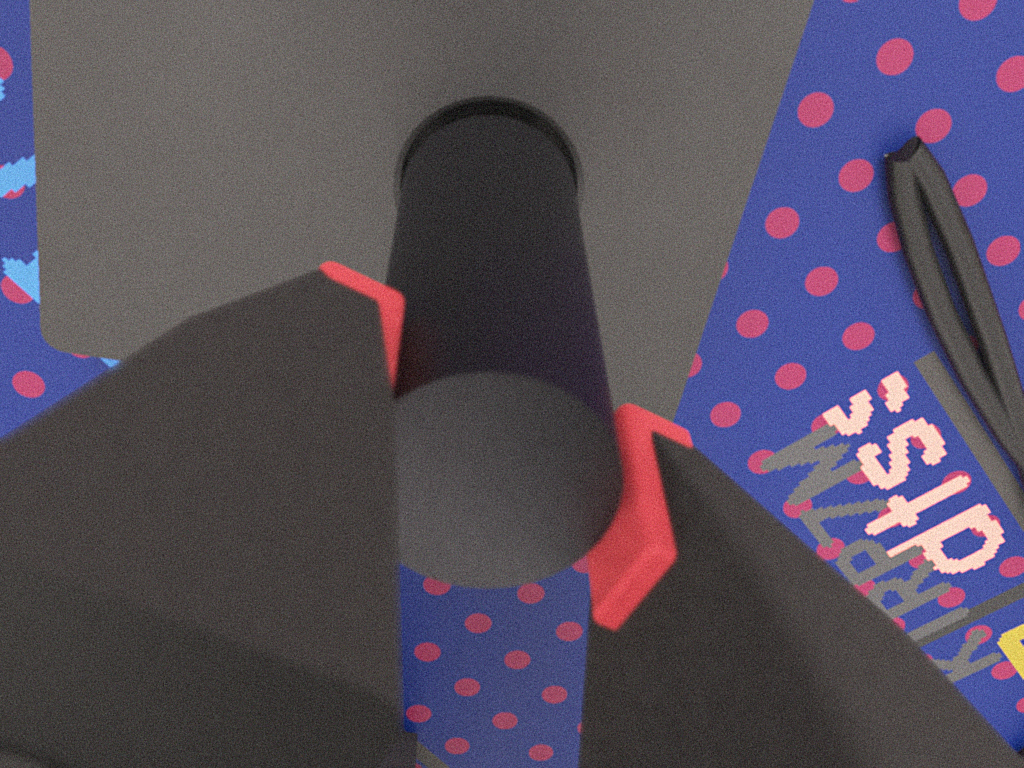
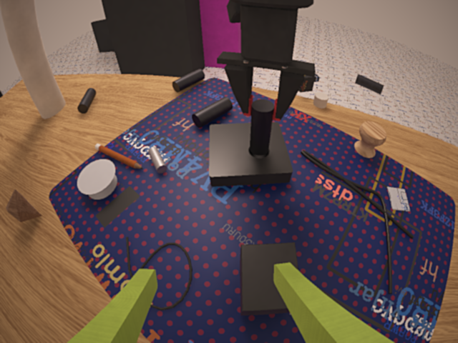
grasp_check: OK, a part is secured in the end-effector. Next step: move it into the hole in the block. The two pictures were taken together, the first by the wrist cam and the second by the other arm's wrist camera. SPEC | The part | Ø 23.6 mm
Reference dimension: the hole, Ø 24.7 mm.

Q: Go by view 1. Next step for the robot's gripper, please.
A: It's lined up and straight, so guide it straight in.
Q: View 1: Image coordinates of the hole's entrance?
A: (489, 190)
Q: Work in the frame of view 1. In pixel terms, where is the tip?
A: (488, 199)
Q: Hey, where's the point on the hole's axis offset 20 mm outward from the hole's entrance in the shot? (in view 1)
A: (489, 252)
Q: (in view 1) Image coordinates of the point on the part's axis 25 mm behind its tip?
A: (488, 284)
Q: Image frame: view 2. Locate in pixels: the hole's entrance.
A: (259, 150)
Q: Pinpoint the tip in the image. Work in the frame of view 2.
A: (259, 148)
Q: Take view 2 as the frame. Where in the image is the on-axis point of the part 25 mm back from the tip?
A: (260, 133)
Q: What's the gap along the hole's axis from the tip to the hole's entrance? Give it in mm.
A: 3.5 mm
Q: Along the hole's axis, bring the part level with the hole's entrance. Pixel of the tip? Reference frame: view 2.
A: (258, 150)
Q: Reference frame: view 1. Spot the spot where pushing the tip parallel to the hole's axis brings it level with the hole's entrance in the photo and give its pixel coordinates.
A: (488, 189)
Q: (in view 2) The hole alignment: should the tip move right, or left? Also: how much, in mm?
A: 0.1 mm right
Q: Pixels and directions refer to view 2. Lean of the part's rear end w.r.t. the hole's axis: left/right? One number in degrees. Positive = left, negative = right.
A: 0
